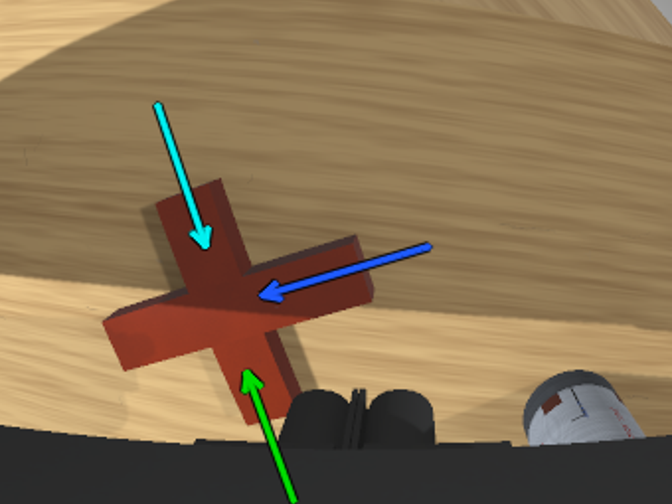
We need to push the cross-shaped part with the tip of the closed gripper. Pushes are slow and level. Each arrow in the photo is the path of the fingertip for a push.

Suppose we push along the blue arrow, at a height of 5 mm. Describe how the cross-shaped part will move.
It slides along with almost no turn.
